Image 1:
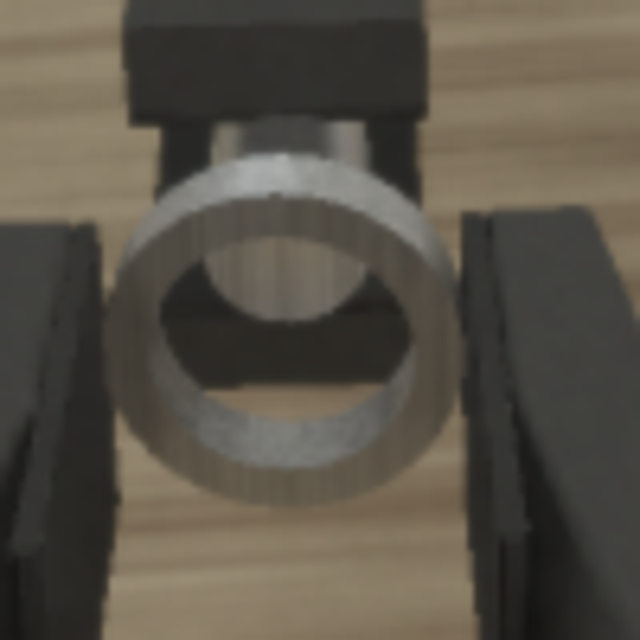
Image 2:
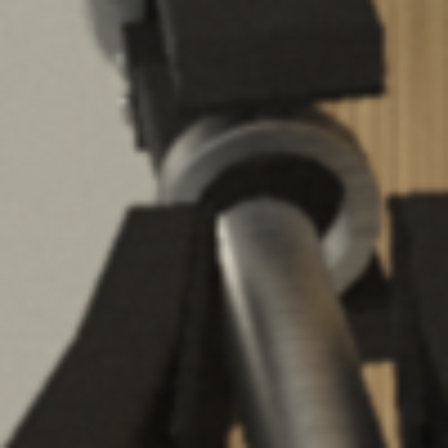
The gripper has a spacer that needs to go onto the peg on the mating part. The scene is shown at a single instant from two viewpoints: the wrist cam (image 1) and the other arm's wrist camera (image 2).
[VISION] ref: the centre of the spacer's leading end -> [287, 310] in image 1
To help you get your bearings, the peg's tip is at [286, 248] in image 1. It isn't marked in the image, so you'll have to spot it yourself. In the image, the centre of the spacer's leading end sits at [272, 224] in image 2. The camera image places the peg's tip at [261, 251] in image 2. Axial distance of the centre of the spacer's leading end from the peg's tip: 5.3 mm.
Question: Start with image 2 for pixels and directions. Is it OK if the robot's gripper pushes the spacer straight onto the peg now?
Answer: Not yet. Swing the spacer's tail end 3° away from the camera, pivoting on its leading end. Then push it straight on.
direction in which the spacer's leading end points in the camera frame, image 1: [0.05, -0.40, 0.91]
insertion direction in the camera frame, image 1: [0.00, -0.40, 0.92]
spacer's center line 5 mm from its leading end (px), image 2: [266, 200]
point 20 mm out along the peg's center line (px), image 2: [237, 164]
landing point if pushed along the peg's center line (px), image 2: [279, 249]
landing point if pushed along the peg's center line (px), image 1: [288, 272]

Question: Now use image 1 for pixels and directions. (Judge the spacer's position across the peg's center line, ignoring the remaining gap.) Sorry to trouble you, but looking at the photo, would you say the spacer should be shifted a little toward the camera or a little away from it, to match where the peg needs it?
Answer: toward

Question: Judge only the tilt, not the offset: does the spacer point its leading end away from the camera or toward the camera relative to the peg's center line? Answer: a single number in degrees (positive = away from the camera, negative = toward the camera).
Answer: -1
